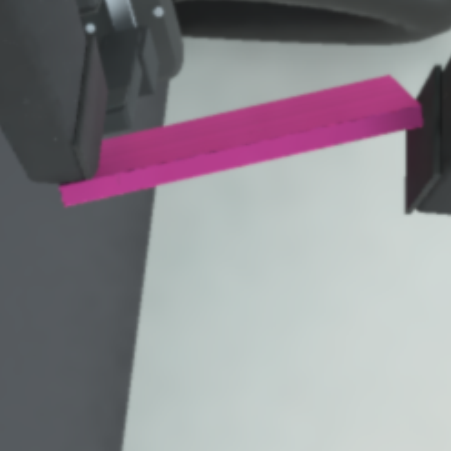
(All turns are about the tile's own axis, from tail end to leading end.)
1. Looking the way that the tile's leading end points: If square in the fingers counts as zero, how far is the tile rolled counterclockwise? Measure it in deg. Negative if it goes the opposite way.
18
